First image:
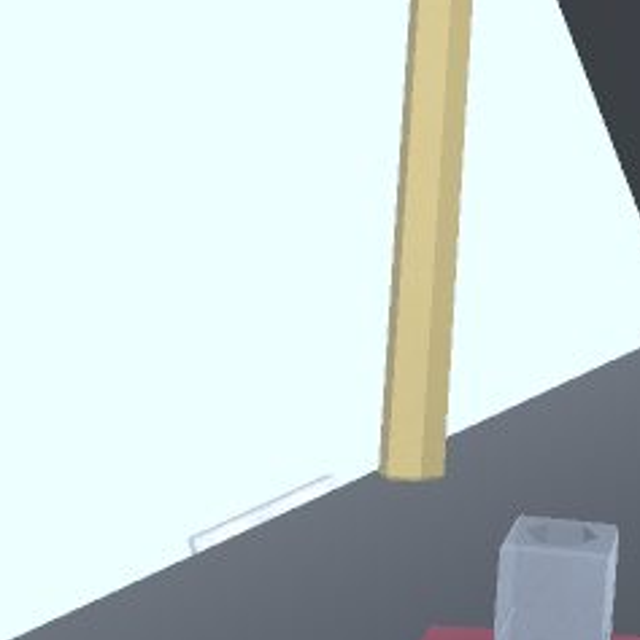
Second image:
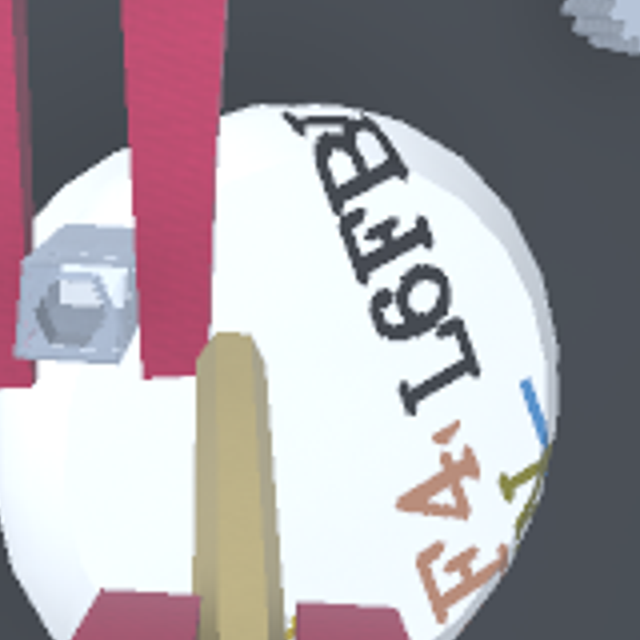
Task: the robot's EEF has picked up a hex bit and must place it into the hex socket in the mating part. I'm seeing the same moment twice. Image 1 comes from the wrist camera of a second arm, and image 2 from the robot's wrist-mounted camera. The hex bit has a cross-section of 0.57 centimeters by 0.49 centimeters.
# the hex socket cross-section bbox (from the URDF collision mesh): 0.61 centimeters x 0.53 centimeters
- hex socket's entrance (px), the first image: (561, 533)
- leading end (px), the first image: (410, 477)
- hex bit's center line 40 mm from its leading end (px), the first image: (440, 20)
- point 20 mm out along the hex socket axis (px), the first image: (579, 297)
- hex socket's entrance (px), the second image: (70, 313)
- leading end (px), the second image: (231, 360)
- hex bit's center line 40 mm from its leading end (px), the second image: (237, 572)
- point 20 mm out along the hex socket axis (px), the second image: (43, 348)
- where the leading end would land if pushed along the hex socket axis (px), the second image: (231, 355)
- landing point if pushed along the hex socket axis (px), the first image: (408, 507)
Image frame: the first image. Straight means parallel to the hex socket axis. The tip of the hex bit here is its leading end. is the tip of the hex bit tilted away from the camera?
no
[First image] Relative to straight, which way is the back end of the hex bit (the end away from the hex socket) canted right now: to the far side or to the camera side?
Far side
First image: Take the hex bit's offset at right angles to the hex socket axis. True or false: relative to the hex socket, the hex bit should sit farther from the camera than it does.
False
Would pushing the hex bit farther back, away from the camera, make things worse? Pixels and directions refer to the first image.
Yes
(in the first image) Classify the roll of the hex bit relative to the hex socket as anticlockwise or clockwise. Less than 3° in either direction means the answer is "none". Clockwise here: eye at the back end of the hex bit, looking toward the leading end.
none
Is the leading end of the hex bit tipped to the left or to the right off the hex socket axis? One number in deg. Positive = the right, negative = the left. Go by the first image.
+1
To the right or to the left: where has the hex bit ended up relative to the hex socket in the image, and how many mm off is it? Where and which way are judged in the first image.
To the left, 13 mm
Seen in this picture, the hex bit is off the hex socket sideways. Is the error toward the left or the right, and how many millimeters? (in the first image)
Toward the left, 13 mm
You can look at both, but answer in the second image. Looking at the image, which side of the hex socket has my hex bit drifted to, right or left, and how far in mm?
Right, 13 mm
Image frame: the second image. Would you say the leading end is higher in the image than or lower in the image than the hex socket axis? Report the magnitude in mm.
lower, 4 mm
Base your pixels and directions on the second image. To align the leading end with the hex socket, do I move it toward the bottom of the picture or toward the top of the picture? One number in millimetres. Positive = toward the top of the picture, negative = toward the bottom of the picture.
+4
